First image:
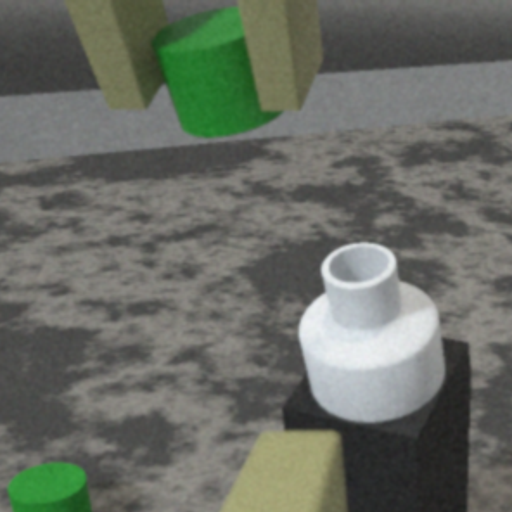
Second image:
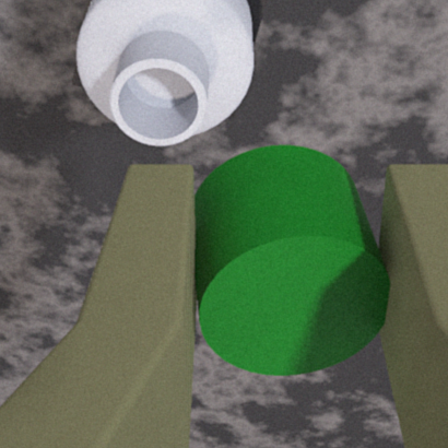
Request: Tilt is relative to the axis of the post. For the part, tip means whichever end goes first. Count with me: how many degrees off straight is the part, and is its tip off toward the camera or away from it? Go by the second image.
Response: 5 degrees, toward the camera.
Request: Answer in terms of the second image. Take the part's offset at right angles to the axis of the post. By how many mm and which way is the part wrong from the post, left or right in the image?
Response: 18.5 mm right
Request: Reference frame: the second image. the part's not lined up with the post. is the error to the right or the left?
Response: to the right
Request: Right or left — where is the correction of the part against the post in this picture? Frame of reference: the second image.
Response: Left
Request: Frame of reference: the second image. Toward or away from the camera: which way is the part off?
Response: Toward the camera
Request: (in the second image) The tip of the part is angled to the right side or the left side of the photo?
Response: It is angled to the left side.
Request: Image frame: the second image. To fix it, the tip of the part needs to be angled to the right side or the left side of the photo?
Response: It needs to be angled to the right side.
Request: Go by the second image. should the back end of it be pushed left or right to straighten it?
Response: left
